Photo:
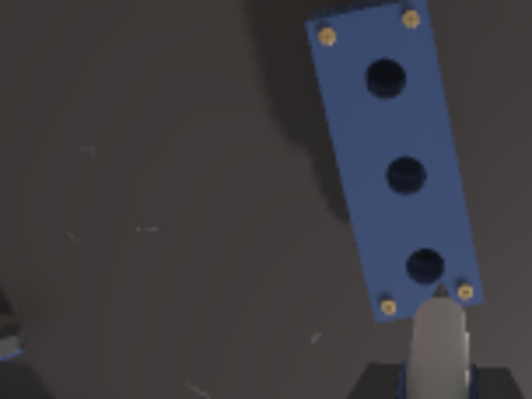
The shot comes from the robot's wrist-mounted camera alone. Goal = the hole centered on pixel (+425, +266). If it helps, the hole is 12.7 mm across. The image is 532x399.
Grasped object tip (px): (441, 285)
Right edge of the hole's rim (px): (444, 265)
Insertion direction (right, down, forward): [-0.06, -0.34, 0.94]
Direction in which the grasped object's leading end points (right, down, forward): [-0.01, -0.24, 0.97]
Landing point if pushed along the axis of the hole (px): (435, 229)

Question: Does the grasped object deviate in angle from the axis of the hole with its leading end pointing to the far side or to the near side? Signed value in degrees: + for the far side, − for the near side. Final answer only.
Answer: +6.2

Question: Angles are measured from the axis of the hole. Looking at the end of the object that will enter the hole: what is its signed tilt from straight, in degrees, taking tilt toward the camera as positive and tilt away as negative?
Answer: -6.2°

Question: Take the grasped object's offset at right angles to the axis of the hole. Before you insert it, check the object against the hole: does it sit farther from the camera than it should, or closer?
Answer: Closer

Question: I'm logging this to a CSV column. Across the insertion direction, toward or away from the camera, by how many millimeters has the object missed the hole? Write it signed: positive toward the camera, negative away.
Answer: 12.6

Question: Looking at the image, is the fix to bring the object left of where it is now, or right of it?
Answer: The fix is to bring it left.
